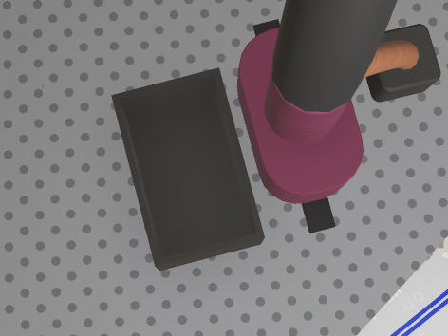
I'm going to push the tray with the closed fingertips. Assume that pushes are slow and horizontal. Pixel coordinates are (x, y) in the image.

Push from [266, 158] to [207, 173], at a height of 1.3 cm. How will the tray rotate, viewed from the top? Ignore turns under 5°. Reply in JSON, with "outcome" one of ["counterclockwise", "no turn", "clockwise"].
{"outcome": "no turn"}
